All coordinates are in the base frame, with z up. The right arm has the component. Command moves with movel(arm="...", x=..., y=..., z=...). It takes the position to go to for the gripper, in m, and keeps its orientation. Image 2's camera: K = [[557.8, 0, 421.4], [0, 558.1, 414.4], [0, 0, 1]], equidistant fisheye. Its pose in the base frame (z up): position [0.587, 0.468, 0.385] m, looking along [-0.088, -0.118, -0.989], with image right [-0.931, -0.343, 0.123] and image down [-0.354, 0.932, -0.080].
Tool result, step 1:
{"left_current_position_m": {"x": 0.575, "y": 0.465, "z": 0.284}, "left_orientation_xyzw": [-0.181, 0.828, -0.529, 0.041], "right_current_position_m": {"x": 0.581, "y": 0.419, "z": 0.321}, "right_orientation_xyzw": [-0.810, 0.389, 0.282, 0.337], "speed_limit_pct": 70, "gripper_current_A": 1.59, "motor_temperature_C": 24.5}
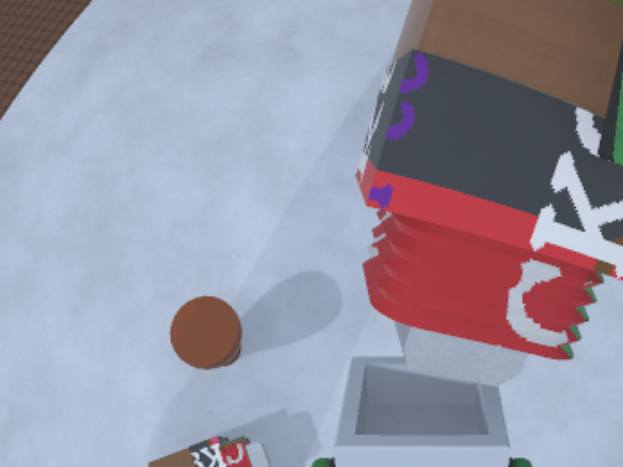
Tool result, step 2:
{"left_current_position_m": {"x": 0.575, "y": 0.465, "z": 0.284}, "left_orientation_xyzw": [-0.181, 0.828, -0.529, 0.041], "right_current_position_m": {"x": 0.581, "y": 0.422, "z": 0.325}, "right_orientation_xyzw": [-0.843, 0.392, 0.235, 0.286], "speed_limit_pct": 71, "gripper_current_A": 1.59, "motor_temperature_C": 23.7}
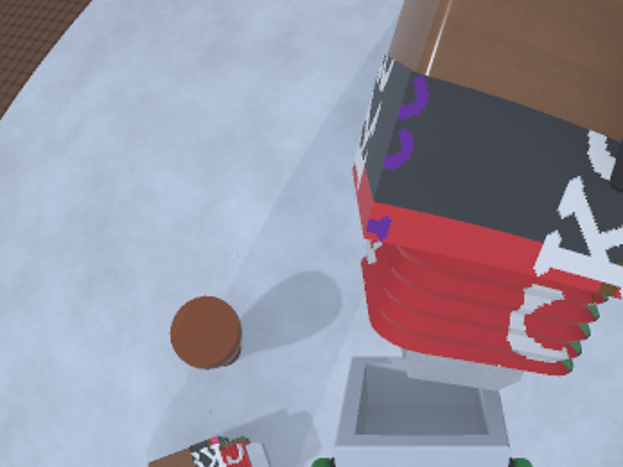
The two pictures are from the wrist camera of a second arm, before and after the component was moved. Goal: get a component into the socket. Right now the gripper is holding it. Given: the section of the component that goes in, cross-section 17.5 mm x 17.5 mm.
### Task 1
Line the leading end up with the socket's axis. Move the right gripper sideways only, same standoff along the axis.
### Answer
movel(arm="right", x=0.584, y=0.423, z=0.324)

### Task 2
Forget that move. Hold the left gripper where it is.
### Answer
movel(arm="left", x=0.575, y=0.465, z=0.284)

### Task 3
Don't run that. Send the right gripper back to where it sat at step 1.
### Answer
movel(arm="right", x=0.581, y=0.419, z=0.321)
